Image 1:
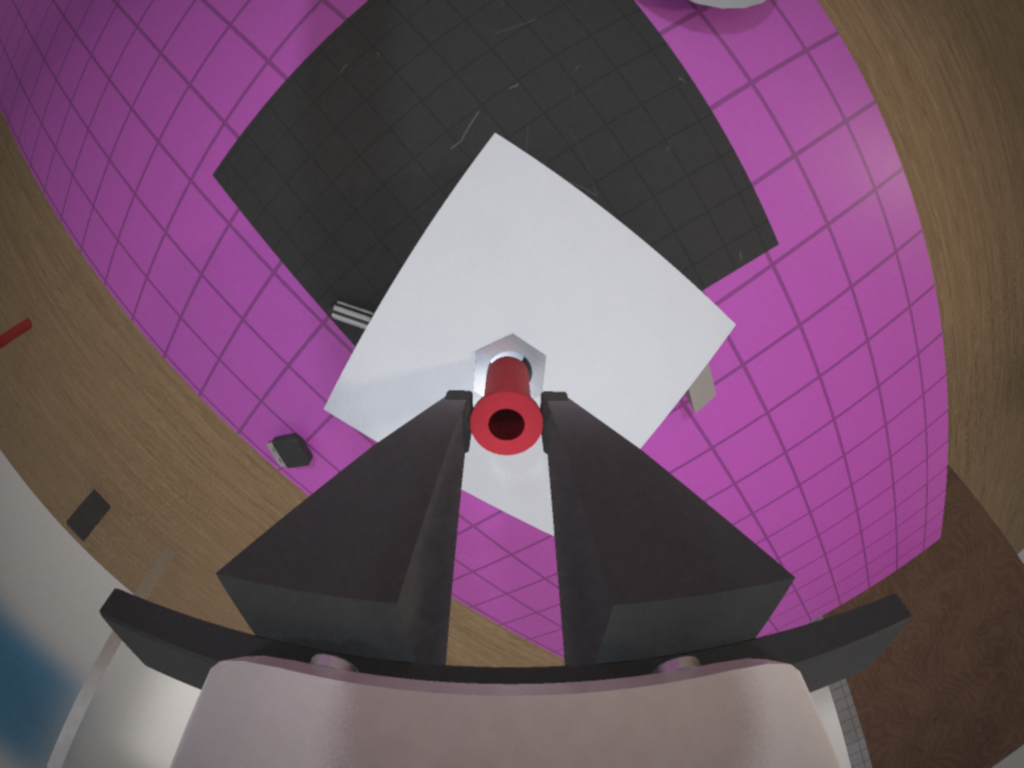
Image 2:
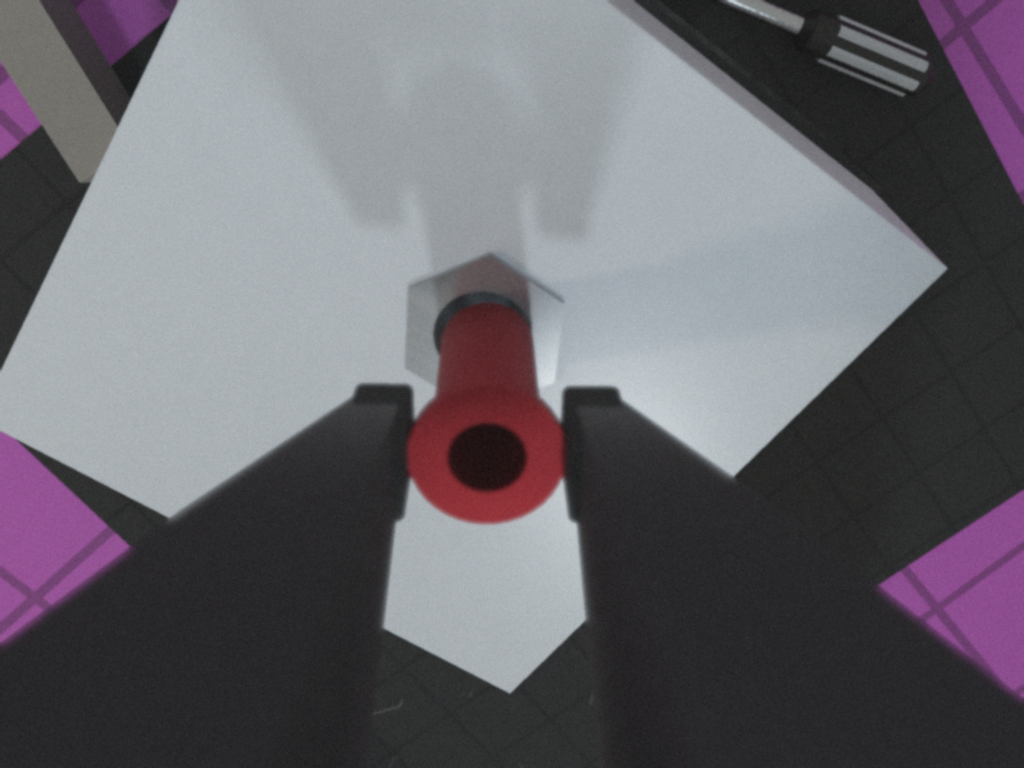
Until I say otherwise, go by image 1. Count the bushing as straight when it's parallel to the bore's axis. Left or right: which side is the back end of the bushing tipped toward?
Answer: Left
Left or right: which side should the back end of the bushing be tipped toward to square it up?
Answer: Right
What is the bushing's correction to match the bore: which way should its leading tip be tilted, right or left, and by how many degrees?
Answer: Left, 4 degrees
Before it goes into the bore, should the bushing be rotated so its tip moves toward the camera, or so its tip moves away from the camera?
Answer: It should be rotated so its tip moves away from the camera.
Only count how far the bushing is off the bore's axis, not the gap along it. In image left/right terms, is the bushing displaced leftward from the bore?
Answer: Yes
